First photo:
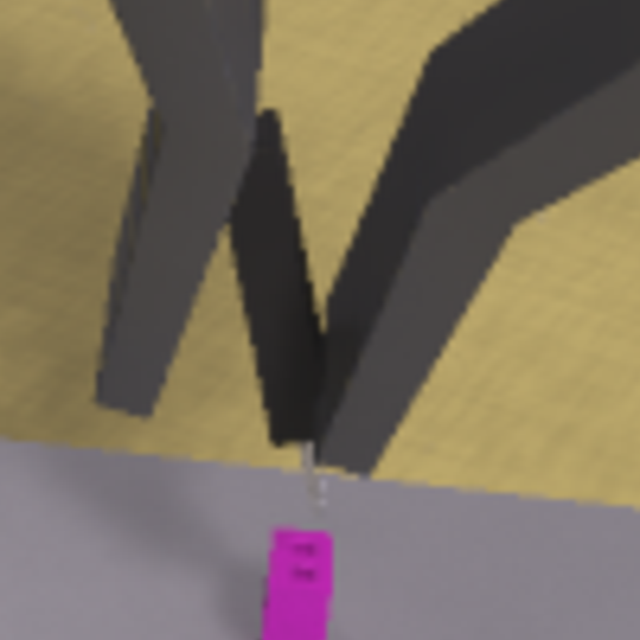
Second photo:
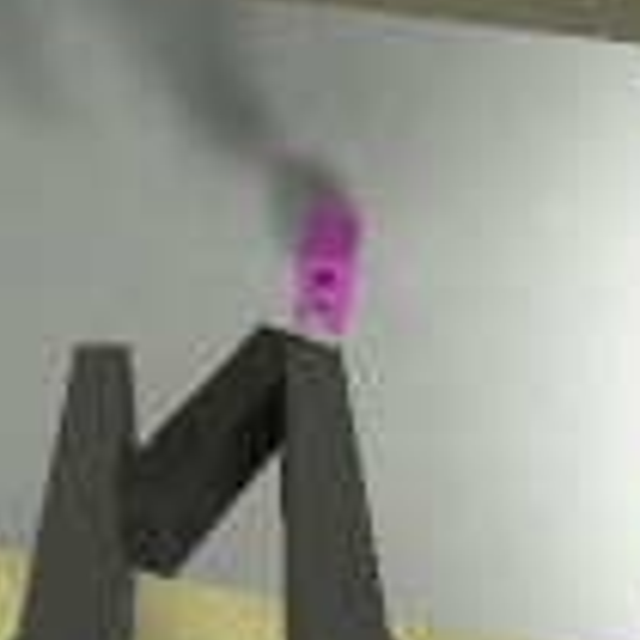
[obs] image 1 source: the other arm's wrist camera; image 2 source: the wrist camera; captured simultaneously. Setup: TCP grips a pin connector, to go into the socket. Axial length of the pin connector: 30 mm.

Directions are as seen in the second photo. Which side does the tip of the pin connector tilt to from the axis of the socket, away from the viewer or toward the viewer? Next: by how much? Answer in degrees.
away, 2 degrees
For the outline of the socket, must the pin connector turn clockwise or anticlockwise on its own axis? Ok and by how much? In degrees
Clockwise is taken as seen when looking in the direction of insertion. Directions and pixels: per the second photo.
Hard to tell from this view: somewhere between 23 degrees clockwise and 12 degrees anticlockwise. I'd look again from closer, or from another side.
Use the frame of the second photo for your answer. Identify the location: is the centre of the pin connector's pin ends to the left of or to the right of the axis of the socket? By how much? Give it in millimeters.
right, 0.7 mm
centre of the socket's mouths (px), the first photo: [302, 559]
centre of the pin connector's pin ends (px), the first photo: [319, 503]
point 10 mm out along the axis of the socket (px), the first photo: [317, 444]
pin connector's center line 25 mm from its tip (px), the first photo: [257, 193]
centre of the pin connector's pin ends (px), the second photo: [320, 330]
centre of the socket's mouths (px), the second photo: [320, 295]
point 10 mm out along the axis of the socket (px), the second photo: [302, 364]
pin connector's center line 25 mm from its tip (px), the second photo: [175, 492]
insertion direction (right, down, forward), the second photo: [0.20, -0.60, 0.78]
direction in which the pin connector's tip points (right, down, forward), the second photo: [0.46, -0.47, 0.75]
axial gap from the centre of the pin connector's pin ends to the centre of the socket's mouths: 5.0 mm
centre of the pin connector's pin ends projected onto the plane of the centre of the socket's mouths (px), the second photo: [328, 296]
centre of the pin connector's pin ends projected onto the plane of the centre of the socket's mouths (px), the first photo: [312, 559]
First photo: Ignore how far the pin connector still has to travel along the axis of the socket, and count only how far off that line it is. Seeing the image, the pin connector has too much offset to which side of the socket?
The right
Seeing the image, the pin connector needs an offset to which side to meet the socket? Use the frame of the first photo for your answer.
The left
